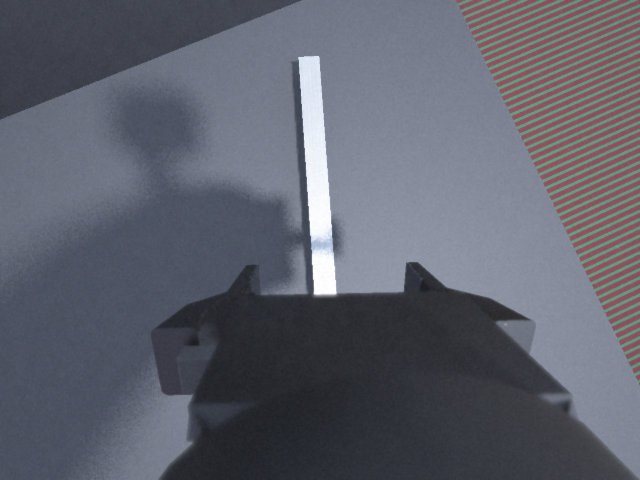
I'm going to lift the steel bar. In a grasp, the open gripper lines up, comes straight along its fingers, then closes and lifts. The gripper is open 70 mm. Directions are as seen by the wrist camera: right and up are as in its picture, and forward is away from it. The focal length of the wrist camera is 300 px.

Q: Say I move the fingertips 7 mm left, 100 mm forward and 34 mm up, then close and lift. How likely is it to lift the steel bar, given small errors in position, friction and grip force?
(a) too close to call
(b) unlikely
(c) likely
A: a

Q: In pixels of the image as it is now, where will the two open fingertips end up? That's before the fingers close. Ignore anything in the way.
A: (276, 223) and (361, 222)

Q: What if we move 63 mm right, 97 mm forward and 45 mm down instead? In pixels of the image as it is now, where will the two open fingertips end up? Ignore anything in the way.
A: (363, 321) and (449, 319)

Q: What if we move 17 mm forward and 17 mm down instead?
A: (266, 308) and (395, 306)

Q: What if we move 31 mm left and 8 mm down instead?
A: (195, 298) and (340, 295)

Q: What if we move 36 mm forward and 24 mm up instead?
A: (272, 234) and (387, 232)
